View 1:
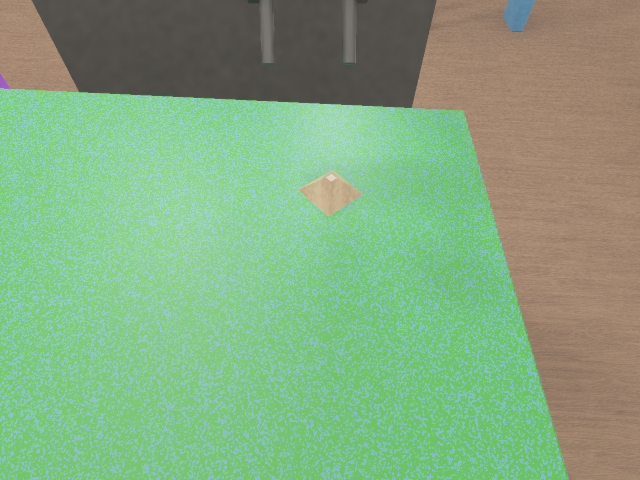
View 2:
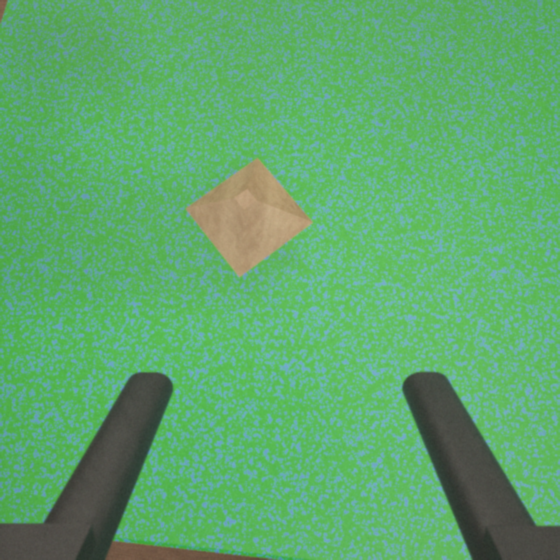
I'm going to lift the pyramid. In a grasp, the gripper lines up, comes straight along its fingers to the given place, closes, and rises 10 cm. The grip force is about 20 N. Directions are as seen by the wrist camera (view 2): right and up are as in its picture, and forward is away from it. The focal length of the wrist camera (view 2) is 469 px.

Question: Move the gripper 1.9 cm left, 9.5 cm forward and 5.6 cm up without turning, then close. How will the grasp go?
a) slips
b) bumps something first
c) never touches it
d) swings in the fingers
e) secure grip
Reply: a

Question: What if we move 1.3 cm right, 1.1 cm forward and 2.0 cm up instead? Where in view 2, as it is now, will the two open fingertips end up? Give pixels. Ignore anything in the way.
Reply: [223, 313] and [432, 312]

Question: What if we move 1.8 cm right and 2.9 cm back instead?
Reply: [223, 413] and [512, 413]

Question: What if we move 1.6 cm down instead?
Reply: [174, 437] and [400, 438]

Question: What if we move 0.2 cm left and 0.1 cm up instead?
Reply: [168, 380] and [395, 380]

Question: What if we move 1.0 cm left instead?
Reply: [140, 384] and [366, 384]

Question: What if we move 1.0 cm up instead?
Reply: [174, 348] and [400, 348]

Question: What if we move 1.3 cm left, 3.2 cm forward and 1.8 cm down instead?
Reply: [159, 415] and [342, 415]

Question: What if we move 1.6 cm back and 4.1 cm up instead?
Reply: [160, 240] and [416, 239]
